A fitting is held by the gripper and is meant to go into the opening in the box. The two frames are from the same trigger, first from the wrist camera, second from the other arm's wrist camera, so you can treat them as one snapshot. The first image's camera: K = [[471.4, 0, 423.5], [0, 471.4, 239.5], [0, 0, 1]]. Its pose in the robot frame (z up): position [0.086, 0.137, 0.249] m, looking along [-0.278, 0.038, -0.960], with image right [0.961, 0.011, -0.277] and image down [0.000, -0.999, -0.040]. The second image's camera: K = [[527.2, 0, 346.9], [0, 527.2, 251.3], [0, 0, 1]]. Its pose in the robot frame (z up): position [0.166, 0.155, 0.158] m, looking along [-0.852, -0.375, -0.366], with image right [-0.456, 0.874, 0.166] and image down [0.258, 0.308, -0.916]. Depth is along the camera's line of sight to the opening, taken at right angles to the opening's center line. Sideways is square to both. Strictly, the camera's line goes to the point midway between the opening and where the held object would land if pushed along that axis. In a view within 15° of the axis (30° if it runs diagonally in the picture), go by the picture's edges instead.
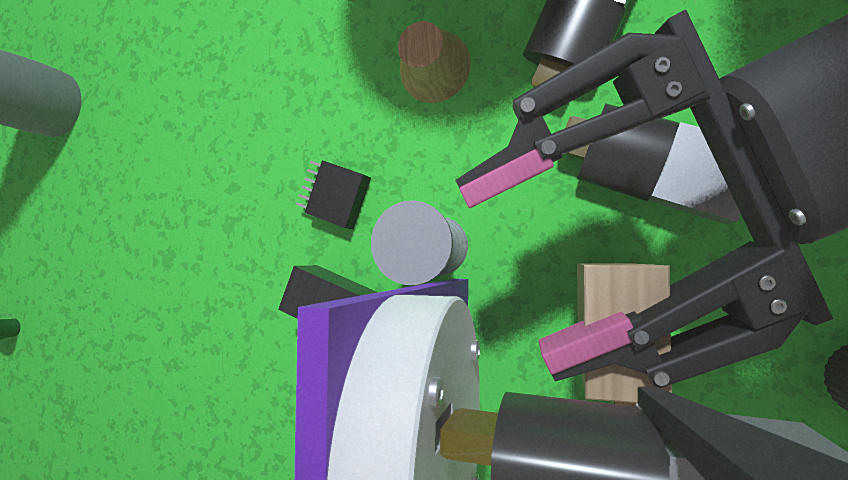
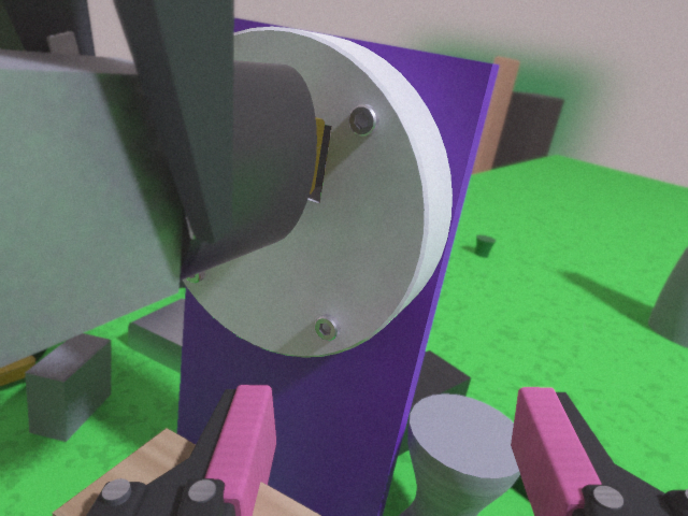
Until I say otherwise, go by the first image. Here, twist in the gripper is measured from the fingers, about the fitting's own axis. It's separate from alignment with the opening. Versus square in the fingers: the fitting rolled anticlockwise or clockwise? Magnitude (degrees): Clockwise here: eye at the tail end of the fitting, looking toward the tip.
2.9 deg clockwise
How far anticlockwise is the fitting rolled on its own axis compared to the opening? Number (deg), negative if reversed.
-0.6
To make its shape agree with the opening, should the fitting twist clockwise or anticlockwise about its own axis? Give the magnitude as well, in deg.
0.6 deg anticlockwise
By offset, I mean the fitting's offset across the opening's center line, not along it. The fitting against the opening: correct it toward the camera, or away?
away
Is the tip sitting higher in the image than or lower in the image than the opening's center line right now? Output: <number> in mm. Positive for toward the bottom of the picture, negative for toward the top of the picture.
1
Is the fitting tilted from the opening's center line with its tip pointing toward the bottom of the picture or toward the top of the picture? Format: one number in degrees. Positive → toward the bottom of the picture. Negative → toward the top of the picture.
-1.4
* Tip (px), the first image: (447, 430)
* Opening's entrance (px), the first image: (444, 425)
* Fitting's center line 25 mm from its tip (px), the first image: (550, 445)
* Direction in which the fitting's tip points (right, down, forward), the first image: [-0.96, -0.03, 0.28]
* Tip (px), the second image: (309, 153)
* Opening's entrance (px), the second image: (311, 161)
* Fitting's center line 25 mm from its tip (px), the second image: (239, 164)
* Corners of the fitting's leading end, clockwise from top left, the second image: (303, 116), (325, 122), (314, 188), (294, 181)
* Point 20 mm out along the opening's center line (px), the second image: (261, 172)
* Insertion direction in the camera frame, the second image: [0.46, -0.26, 0.85]
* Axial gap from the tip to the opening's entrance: 1 mm
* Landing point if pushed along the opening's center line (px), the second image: (312, 152)
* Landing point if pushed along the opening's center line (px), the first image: (442, 430)
